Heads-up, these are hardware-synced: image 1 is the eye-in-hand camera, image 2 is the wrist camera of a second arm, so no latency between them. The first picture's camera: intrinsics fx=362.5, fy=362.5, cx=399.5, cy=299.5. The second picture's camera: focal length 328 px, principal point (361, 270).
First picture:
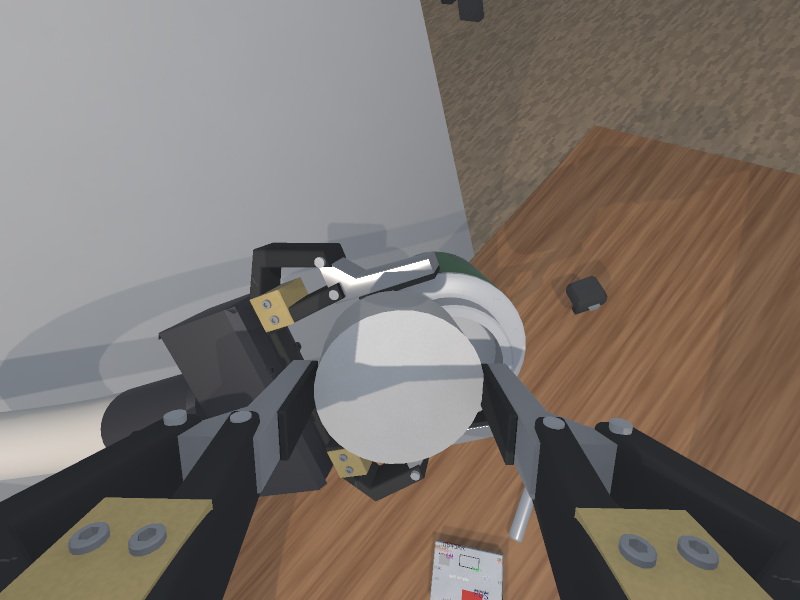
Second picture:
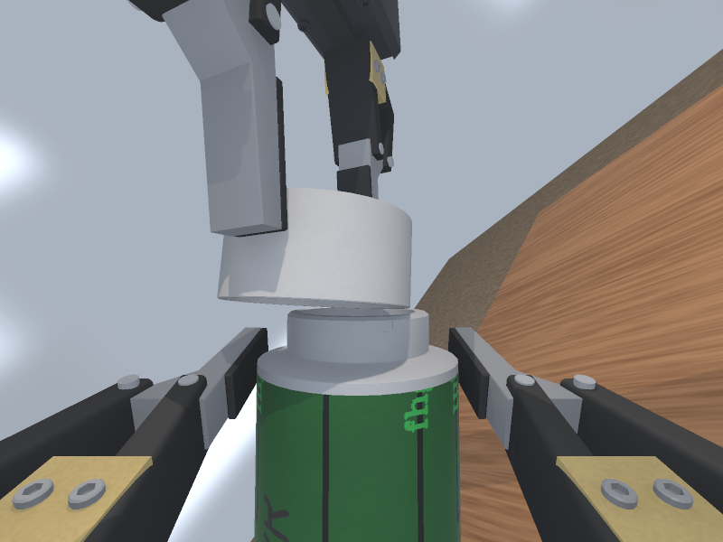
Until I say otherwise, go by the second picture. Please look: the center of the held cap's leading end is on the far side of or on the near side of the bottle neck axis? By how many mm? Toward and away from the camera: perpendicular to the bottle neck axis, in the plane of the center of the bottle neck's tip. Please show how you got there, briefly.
The second picture: leading end at (317, 304), bottle neck at (358, 310)
The first picture: leading end at (394, 359), bottle neck at (452, 365)
Let g be the gap along the axis, d the offset away from the second picture's camera, and s the offset to the right in the second picture
s ≈ -13.6 mm
In the second picture it looks 2.0 mm out along the axis: 1.0 g + 0.08 d = 2.0
In the first picture it looks -21.1 mm across the axis (right is positive): 0.99 d + 0.14 s = -21.1
Solving: g = 3.6 mm, d = -19.4 mm
Final answer: Near side, 19.4 mm
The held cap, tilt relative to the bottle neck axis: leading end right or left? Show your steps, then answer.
Leading end at (317, 304)
20 mm back along its center line: (321, 240)
If it were straight, that would be at (317, 238)
The difference has a component of 3.3 px right
At about 3.25 px/mm, that's 3.3 / 3.25 = 1.0 mm
Its tail end leans asin(1.0 / 20) = 3° that way, so its leading end points left
Final answer: Left
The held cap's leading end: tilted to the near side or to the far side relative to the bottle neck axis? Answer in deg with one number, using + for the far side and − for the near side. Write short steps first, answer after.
Leading end at (317, 304)
20 mm back along its center line: (321, 240)
If it were straight, that would be at (317, 238)
The difference has a component of 0.9 px to the far side
At about 0.5 px/mm, that's 0.9 / 0.5 = 1.8 mm
Its tail end leans asin(1.8 / 20) = 5° that way, so its leading end points to the near side
Final answer: -5
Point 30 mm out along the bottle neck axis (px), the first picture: (463, 404)
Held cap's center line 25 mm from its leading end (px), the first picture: (400, 390)
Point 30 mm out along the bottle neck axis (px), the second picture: (358, 229)
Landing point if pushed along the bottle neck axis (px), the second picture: (317, 315)
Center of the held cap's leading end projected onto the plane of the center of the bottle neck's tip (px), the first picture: (394, 355)
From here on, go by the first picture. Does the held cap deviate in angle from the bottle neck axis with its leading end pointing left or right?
Left
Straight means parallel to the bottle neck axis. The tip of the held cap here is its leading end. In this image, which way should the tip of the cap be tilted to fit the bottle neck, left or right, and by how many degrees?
Right, 6 degrees
